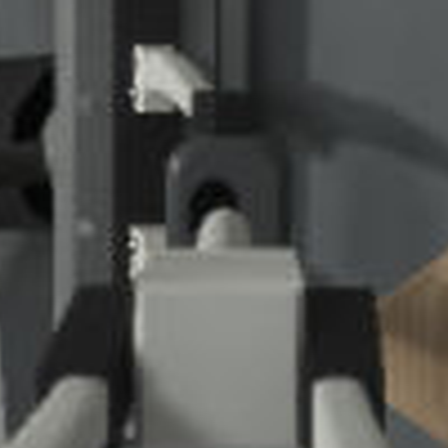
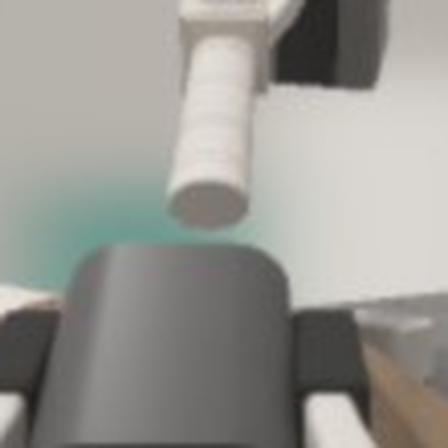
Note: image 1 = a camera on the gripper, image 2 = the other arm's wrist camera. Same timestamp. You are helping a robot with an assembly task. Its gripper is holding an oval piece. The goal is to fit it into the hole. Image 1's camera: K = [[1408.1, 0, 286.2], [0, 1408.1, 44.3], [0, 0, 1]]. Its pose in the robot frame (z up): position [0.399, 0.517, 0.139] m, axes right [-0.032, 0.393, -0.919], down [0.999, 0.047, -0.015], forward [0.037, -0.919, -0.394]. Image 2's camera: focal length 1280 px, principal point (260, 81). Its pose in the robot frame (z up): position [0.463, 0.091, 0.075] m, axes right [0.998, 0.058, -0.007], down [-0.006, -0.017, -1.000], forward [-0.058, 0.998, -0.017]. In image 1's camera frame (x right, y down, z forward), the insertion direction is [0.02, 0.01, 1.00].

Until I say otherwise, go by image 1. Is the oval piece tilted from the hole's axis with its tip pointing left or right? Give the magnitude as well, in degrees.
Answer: left, 3 degrees
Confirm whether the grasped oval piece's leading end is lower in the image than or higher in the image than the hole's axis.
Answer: lower
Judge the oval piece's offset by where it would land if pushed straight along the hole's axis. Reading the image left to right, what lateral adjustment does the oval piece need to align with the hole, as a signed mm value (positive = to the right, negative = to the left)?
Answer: -4.0 mm
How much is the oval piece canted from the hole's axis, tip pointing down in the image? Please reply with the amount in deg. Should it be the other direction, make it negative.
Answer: -1
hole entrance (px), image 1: (214, 214)
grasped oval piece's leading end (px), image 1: (225, 245)
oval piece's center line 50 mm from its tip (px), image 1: (222, 296)
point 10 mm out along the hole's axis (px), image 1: (210, 220)
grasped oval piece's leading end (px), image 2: (208, 205)
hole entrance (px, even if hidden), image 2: (183, 293)
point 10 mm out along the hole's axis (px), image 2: (187, 252)
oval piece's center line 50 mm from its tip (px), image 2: (221, 85)
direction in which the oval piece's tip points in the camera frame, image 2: [-0.01, 0.37, -0.93]
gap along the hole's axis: 29.7 mm
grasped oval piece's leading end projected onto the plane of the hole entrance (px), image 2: (200, 318)
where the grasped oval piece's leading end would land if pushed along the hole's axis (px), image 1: (234, 225)
